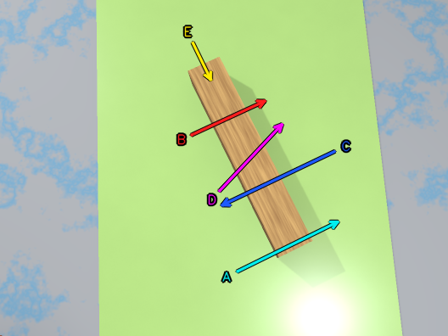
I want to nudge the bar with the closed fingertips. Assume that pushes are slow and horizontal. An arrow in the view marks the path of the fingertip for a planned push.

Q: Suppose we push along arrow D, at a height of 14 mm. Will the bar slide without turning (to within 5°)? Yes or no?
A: No
